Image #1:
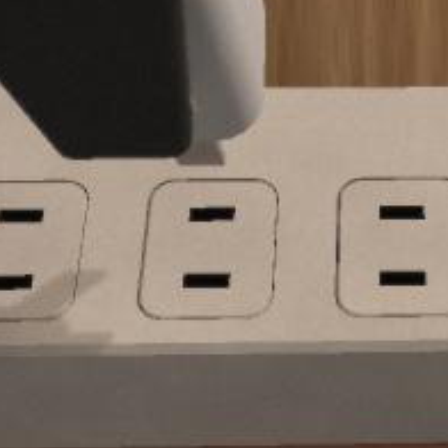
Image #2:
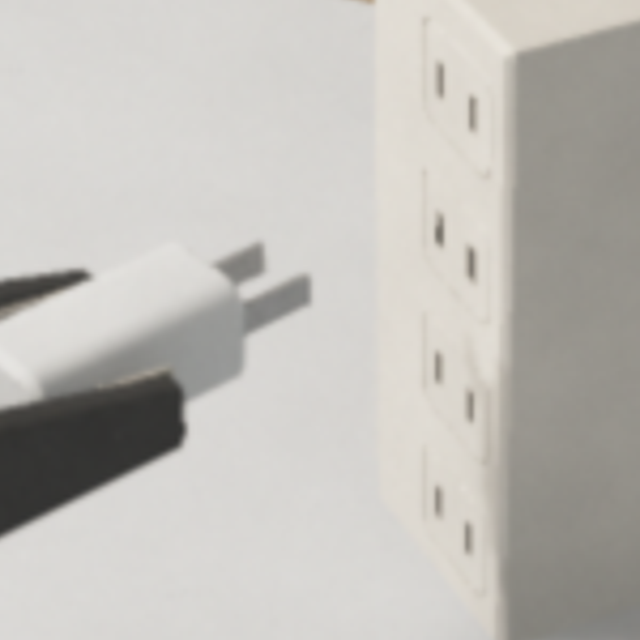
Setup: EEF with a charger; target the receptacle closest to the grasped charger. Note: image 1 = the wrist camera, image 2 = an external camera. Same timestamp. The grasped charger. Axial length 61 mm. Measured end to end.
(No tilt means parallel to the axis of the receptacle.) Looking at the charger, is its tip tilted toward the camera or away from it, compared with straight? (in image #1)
away
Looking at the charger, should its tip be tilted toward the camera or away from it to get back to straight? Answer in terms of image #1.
toward
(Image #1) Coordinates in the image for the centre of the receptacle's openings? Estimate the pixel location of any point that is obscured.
(209, 246)
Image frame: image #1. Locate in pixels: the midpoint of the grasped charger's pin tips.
(204, 118)
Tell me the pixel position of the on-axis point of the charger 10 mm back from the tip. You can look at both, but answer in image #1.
(190, 87)
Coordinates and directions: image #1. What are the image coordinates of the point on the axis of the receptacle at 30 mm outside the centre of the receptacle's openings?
(175, 135)
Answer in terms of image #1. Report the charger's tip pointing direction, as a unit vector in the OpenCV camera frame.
[-0.02, 0.24, 0.97]
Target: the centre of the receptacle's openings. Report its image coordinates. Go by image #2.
(455, 246)
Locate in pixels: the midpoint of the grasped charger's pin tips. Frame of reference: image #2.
(286, 271)
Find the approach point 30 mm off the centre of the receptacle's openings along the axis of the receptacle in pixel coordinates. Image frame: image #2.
(304, 289)
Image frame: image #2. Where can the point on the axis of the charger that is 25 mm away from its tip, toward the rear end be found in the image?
(173, 325)
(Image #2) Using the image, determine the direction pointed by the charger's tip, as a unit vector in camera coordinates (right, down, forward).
[0.75, -0.37, 0.55]
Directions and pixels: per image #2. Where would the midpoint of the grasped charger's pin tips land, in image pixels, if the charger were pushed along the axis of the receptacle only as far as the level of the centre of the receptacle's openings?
(454, 224)
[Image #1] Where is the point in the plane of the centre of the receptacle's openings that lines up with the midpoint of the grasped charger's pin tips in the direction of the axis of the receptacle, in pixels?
(237, 244)
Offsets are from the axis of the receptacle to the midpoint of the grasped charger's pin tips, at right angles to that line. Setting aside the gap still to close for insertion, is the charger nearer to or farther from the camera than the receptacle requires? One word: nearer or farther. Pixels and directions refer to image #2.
nearer
